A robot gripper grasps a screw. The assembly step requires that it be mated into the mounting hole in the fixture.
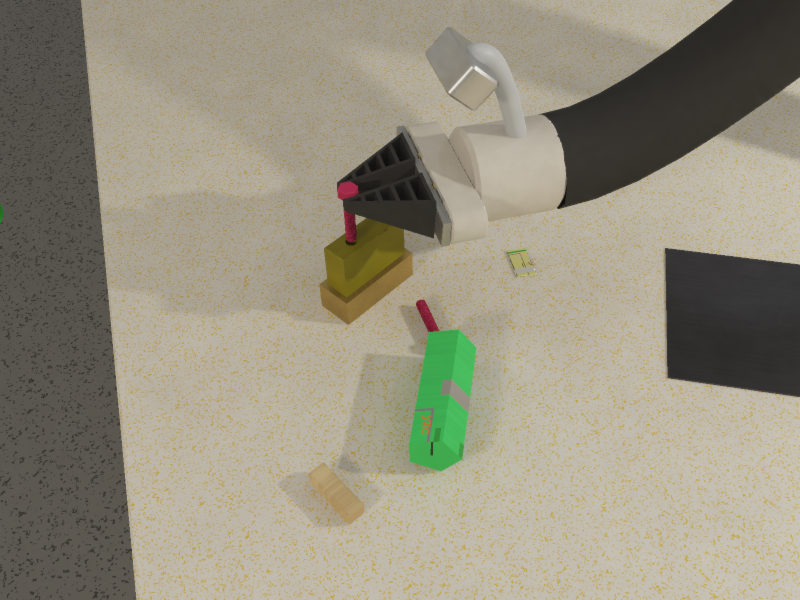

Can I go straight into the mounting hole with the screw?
Yes. It's lined up and straight, so slide it straight in.
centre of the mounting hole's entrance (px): x=351, y=241
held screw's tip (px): x=351, y=238
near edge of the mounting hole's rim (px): x=351, y=245
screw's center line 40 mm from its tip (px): x=348, y=195
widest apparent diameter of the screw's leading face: 11 px
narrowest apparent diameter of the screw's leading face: 7 px
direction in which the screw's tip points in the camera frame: [0.01, 0.67, 0.74]
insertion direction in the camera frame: [0.01, 0.67, 0.74]
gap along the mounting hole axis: 3.2 mm
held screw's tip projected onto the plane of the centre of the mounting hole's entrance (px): x=351, y=241
